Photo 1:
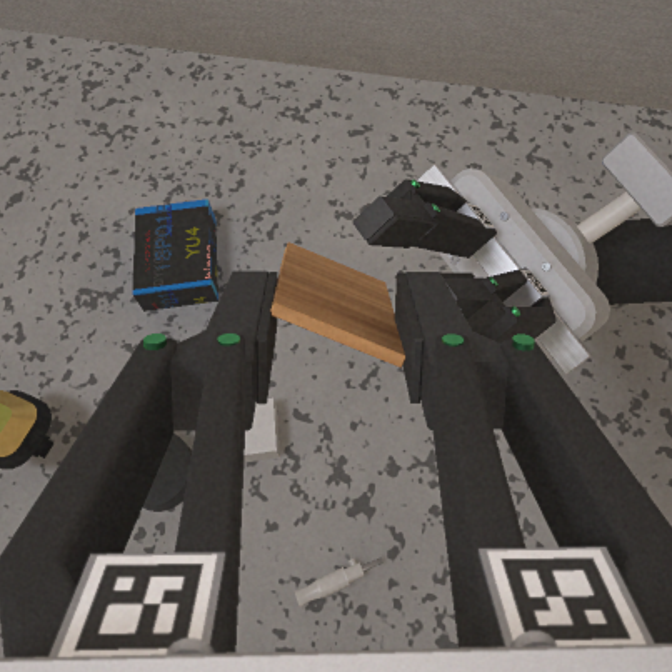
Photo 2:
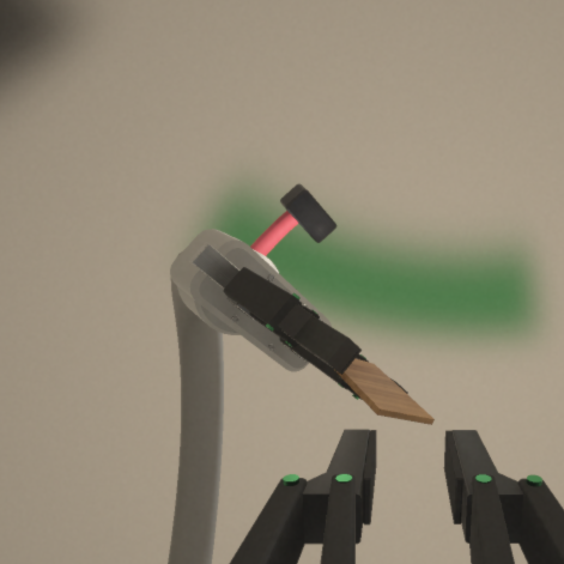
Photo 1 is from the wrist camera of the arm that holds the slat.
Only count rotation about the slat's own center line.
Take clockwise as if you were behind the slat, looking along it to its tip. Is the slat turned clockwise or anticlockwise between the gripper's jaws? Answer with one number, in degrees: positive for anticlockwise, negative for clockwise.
-22.4
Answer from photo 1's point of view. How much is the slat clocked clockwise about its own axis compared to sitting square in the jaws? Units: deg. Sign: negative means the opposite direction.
22.4
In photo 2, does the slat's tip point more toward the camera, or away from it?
Toward
